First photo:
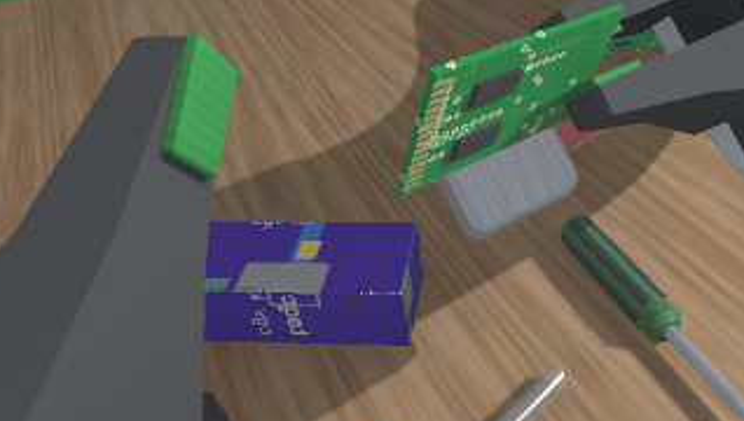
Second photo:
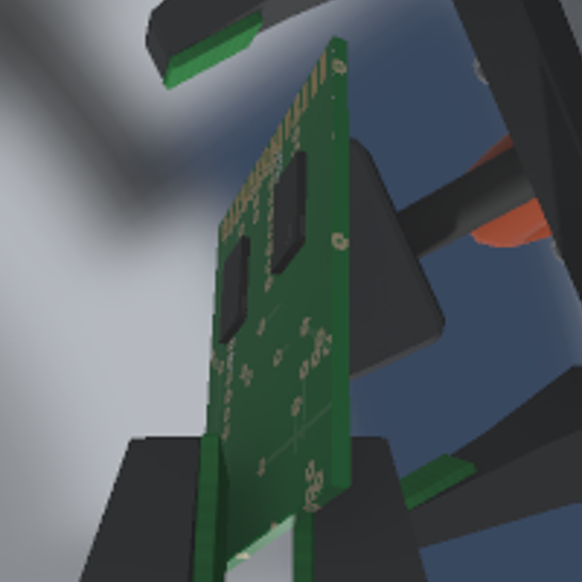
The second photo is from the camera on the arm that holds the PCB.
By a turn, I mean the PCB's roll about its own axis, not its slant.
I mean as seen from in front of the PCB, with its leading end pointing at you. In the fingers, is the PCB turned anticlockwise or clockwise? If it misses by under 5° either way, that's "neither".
Anticlockwise
